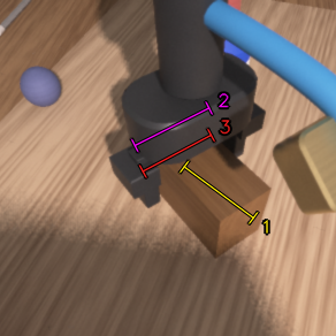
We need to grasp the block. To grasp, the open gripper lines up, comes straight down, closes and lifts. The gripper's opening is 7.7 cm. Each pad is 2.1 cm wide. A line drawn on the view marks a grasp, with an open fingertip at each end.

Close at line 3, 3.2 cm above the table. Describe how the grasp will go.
It's held firmly, and lifts cleanly.
